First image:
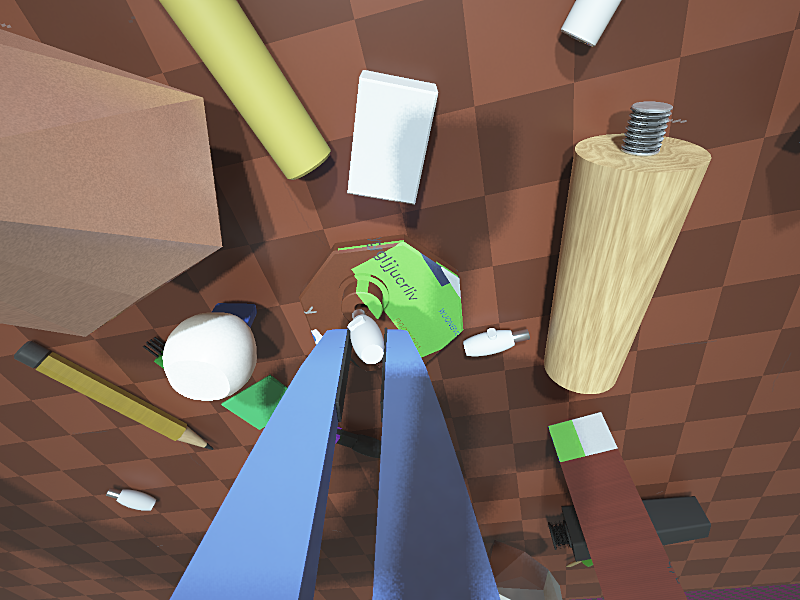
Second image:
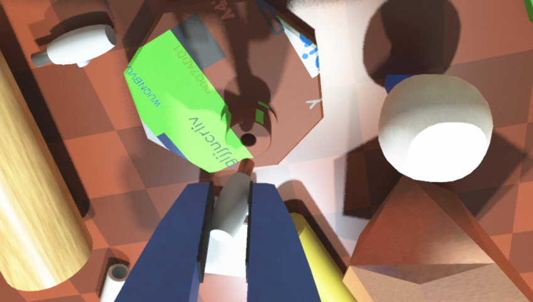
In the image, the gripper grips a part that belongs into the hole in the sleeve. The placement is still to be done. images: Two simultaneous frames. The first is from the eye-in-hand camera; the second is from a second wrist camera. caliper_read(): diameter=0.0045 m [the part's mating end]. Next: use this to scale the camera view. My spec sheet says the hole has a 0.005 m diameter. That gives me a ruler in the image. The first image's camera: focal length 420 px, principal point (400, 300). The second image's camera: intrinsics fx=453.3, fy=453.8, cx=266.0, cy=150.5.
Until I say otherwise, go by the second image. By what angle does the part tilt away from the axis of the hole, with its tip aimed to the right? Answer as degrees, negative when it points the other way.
13

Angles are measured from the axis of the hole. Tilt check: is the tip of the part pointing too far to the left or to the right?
right

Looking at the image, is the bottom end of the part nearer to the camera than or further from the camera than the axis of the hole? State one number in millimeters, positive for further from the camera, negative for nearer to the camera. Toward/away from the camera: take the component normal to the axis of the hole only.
3

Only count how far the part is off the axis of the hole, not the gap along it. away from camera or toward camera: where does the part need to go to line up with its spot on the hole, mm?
toward camera, 3 mm

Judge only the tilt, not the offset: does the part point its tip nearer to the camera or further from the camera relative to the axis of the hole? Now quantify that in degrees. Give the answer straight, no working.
Nearer, 14°

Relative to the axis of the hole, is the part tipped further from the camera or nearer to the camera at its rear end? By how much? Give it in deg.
Further, 14°

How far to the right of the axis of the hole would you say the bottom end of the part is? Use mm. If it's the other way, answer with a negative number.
0
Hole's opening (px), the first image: (361, 309)
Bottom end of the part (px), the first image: (358, 314)
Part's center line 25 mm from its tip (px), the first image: (371, 351)
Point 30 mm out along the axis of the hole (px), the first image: (353, 370)
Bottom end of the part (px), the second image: (248, 162)
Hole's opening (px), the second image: (248, 140)
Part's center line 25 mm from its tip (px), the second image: (223, 231)
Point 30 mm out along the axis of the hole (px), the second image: (243, 205)
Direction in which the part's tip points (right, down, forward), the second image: [0.25, -0.74, 0.62]
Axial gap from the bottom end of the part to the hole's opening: 7 mm
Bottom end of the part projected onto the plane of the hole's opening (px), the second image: (248, 148)
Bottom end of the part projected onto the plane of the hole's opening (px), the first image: (360, 301)
